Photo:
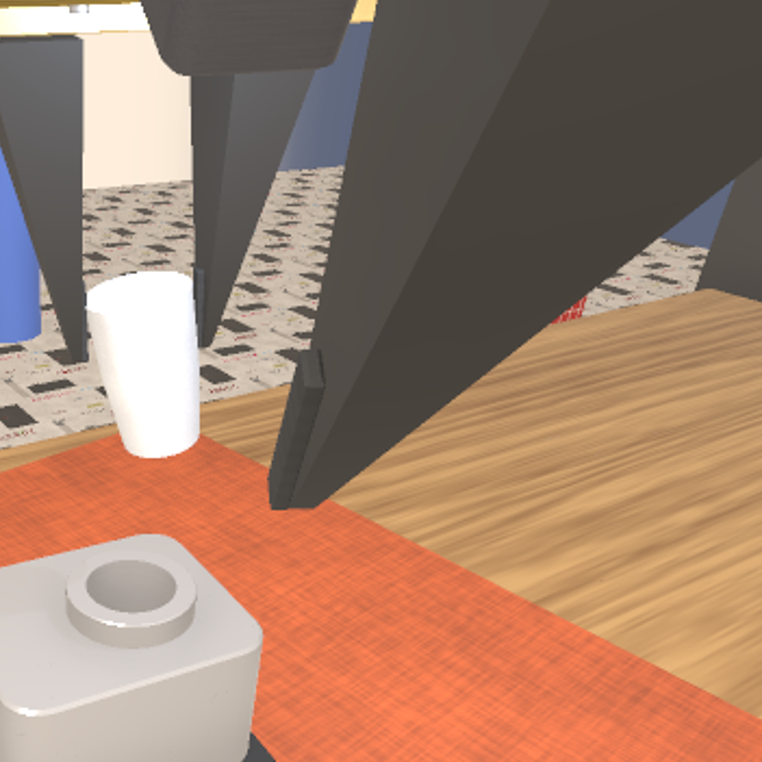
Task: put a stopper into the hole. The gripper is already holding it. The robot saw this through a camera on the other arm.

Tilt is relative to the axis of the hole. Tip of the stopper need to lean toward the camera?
Yes
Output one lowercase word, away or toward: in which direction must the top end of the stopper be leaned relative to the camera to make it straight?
away
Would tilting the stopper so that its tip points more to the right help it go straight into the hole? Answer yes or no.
no
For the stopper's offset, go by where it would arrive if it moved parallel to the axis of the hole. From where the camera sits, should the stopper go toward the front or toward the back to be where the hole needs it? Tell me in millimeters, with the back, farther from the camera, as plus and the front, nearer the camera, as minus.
-14.5 mm
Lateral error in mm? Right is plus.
7.3 mm
